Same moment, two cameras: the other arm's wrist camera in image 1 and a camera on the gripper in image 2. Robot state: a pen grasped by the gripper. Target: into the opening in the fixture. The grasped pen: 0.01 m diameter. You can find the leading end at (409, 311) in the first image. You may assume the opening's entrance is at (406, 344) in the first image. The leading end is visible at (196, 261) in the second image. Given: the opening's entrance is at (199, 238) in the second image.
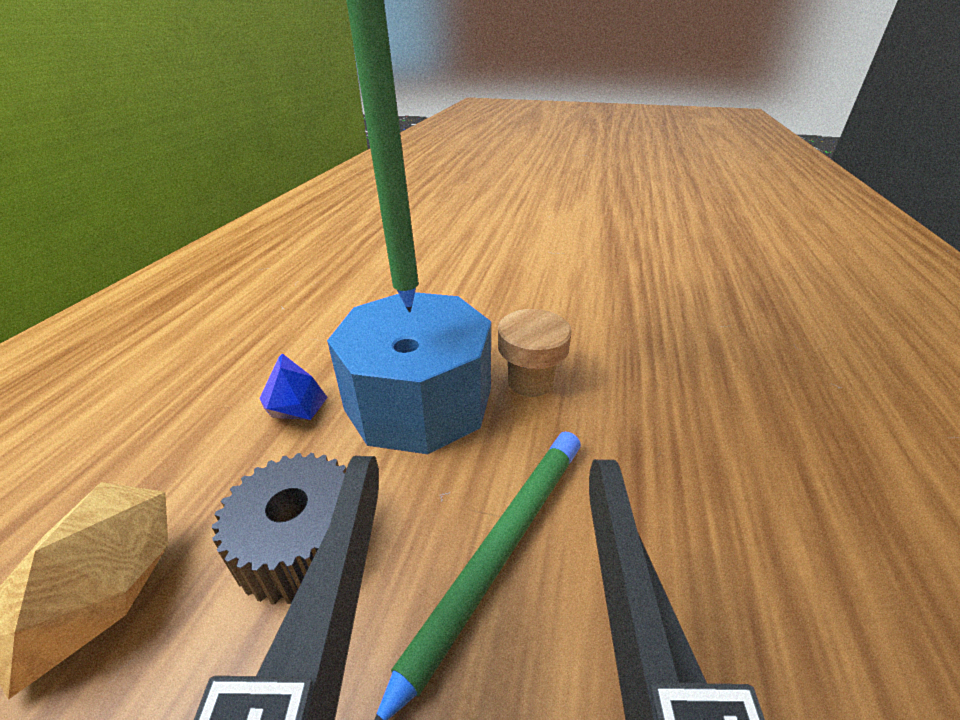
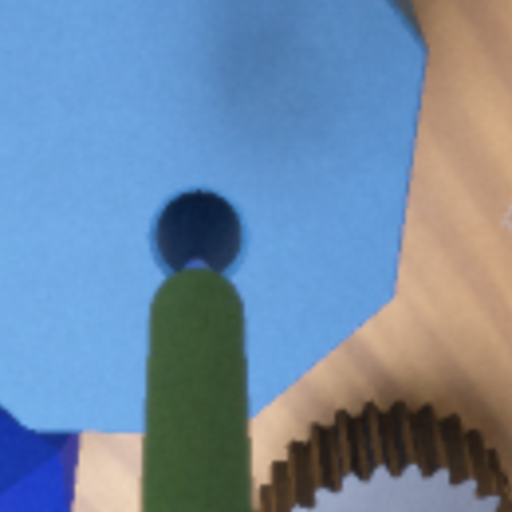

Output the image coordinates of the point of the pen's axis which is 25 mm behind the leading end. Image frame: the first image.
(401, 253)
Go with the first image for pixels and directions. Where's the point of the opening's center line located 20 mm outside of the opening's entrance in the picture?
(401, 302)
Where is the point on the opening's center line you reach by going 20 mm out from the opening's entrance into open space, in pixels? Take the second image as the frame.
(197, 313)
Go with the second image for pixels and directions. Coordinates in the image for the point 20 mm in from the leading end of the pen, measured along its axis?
(196, 352)
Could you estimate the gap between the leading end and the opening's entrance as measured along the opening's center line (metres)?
0.014
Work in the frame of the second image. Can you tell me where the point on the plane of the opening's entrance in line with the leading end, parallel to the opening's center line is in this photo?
(197, 209)
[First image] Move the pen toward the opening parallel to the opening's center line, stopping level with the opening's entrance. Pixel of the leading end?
(412, 341)
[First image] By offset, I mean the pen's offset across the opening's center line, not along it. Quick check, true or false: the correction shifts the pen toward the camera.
True
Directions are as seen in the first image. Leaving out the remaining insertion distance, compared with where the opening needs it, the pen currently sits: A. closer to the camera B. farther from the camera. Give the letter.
B
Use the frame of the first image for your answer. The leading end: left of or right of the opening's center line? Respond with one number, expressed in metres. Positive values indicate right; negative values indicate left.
0.003
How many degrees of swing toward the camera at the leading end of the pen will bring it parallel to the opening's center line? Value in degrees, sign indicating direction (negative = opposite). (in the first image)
1
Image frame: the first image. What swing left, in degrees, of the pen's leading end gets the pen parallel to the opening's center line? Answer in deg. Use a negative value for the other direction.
2
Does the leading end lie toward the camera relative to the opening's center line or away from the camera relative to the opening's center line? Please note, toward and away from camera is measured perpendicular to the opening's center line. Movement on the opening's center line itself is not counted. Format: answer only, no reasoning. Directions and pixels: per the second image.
toward
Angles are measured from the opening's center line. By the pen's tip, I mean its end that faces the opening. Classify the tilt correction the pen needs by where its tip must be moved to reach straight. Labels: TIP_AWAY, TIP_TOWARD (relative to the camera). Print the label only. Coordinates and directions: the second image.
TIP_AWAY
